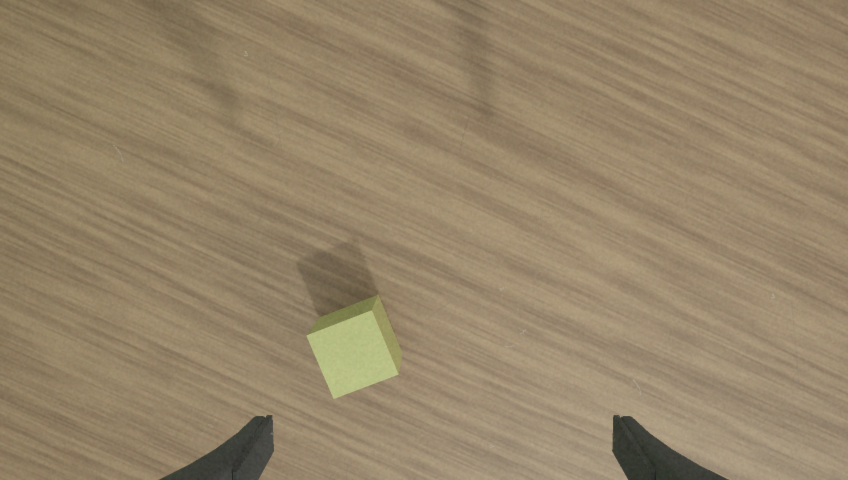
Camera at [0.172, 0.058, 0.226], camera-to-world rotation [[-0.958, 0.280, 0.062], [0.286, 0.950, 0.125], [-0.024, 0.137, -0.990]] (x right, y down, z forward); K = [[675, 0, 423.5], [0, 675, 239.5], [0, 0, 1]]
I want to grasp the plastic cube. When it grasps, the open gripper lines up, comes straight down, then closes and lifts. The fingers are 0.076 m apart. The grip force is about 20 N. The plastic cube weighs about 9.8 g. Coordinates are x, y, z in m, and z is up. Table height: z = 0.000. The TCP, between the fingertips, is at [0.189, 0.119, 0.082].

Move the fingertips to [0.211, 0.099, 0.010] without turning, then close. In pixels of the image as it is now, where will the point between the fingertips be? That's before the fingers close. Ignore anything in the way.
[358, 301]

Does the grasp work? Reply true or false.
false
